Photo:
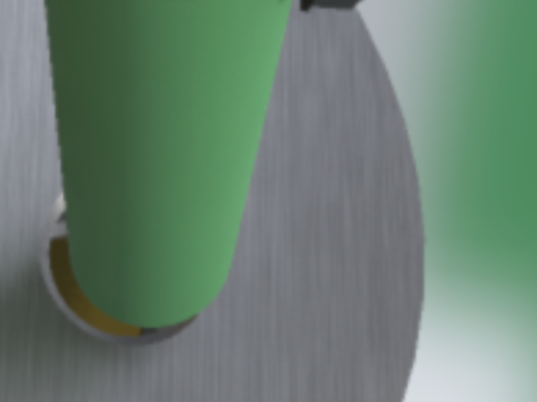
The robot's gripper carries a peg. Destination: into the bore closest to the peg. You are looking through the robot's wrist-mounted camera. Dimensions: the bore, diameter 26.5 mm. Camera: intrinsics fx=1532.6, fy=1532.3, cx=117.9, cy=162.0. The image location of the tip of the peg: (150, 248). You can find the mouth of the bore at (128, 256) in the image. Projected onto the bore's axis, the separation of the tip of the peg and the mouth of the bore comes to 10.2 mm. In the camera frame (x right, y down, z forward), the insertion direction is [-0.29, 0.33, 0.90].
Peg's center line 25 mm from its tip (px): (153, 195)
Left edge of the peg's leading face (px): (69, 248)
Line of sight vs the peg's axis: 18°
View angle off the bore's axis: 24°
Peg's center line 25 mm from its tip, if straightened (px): (202, 200)
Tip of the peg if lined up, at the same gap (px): (146, 239)
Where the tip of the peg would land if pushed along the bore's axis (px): (131, 265)

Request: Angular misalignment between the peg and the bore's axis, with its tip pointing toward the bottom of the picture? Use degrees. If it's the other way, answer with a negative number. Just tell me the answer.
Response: 1

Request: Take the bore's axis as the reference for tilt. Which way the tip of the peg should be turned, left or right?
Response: It should be turned to the left.

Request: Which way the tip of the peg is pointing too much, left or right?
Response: It points too much to the right.

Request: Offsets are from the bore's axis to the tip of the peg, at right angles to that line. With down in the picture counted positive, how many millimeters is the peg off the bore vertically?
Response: 2 mm
